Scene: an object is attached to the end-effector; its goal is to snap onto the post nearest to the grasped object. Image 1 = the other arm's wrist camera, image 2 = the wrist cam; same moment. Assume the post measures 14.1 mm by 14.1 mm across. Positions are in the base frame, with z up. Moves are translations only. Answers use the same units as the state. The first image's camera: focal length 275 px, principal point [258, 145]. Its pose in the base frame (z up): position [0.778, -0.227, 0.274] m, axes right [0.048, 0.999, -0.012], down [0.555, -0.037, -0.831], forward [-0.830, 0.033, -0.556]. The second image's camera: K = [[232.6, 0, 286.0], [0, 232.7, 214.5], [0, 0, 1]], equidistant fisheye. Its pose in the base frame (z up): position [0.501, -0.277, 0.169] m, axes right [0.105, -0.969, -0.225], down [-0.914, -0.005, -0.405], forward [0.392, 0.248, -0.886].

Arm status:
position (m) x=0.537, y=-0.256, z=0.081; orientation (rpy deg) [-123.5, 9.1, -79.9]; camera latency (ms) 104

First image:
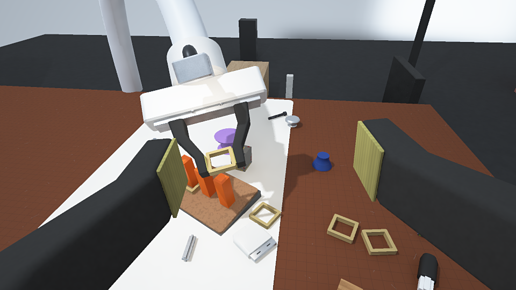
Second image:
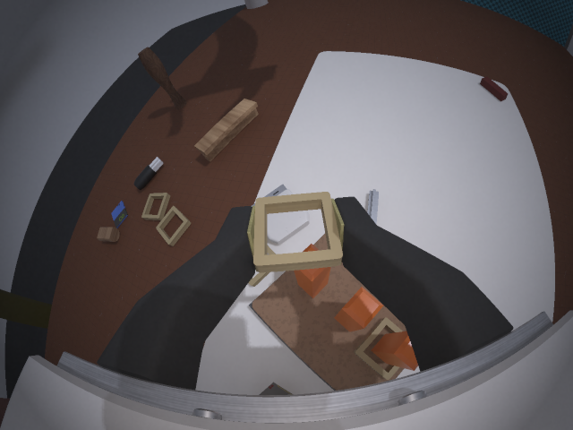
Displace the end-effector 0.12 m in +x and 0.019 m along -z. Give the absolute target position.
x=0.657, y=-0.256, z=0.062
